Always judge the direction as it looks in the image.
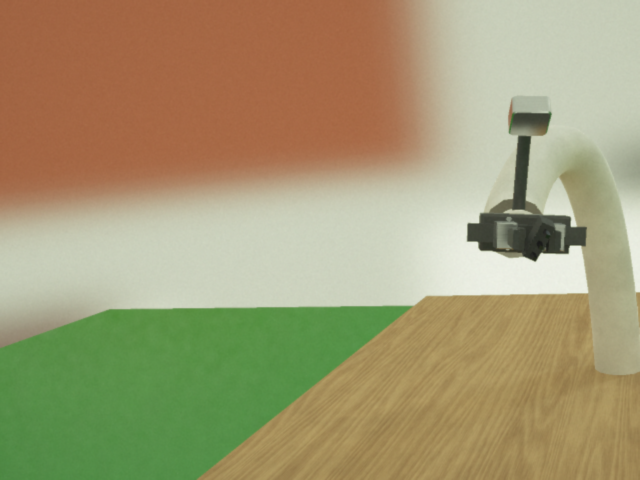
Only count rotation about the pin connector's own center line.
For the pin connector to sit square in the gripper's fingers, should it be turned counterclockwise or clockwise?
Counterclockwise
